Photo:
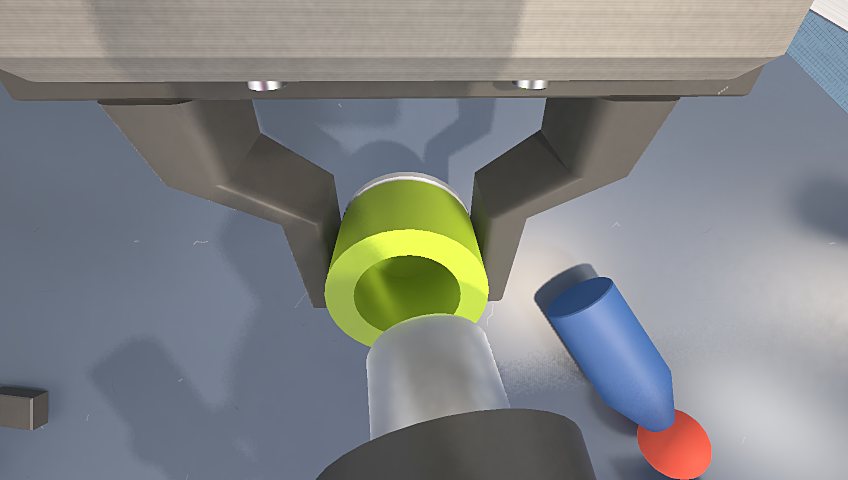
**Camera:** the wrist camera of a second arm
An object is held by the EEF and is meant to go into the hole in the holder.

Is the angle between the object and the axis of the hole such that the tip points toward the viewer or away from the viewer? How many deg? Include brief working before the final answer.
Tip at (427, 350)
10 mm back along its center line: (438, 406)
If it were straight, that would be at (430, 402)
The difference has a component of 4.8 px away from the viewer
At about 3.86 px/mm, that's 4.8 / 3.86 = 1.2 mm
Its tail end leans asin(1.2 / 10) = 7° that way, so its tip points toward the viewer
=> toward, 7°
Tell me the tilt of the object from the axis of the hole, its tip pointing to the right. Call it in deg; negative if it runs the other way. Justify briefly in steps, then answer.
Tip at (427, 350)
10 mm back along its center line: (438, 406)
If it were straight, that would be at (430, 402)
The difference has a component of 7.6 px to the right
At about 6.49 px/mm, that's 7.6 / 6.49 = 1.2 mm
Its tail end leans asin(1.2 / 10) = 7° that way, so its tip points to the left
=> -7
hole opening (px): (407, 298)
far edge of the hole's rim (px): (409, 335)
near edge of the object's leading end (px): (428, 314)
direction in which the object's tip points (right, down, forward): [-0.17, -0.64, 0.75]
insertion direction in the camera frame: [-0.06, -0.55, 0.83]
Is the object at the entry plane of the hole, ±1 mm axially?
no
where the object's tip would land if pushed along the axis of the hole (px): (424, 298)
